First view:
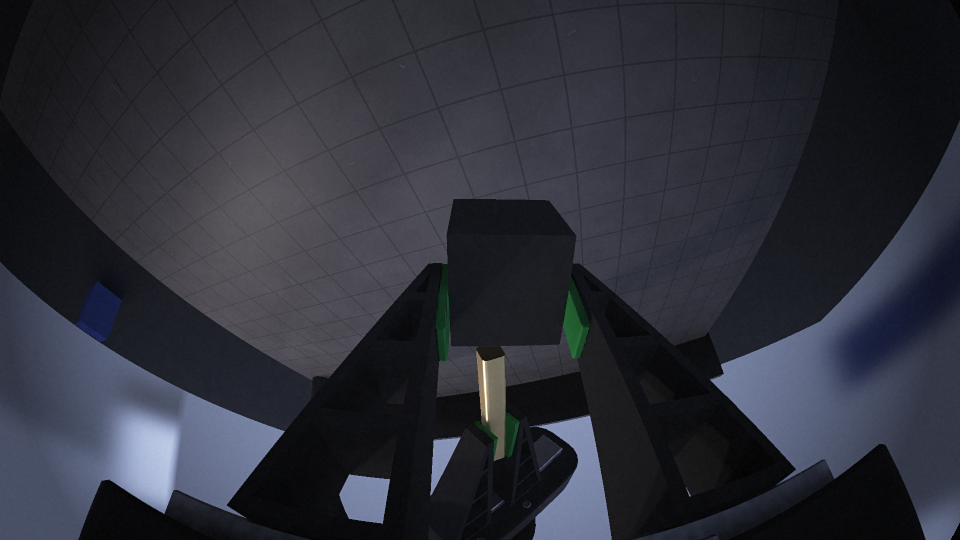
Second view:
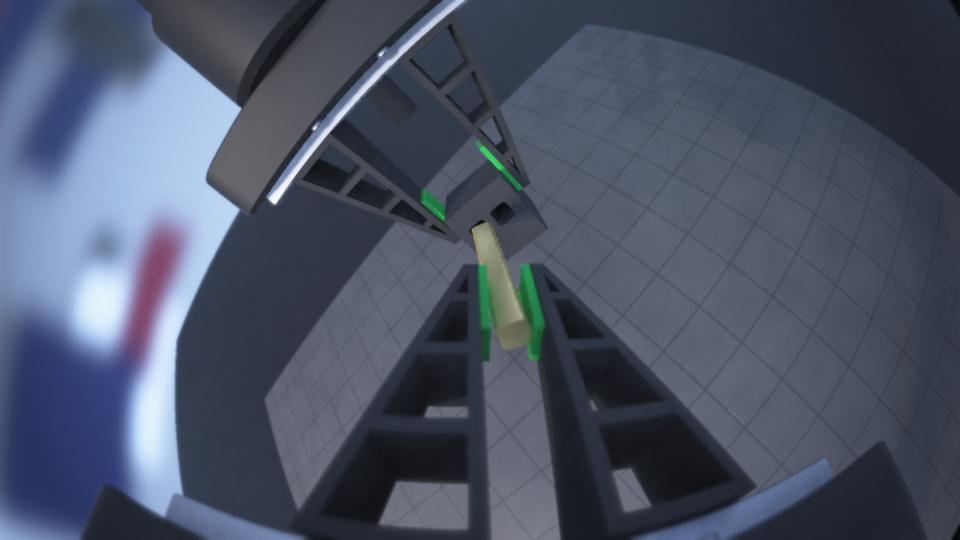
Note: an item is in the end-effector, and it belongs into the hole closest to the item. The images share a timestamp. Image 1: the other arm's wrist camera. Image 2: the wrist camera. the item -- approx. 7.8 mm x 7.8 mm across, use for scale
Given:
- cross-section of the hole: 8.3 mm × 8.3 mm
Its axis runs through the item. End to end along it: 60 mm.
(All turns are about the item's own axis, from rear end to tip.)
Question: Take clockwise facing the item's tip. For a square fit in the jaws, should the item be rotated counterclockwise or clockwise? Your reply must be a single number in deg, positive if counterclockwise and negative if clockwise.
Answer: 22
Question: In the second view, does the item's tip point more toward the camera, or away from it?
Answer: away
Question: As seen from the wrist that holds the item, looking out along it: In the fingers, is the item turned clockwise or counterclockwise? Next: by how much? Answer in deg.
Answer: counterclockwise, 22 degrees
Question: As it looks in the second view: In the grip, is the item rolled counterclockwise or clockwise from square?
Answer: counterclockwise
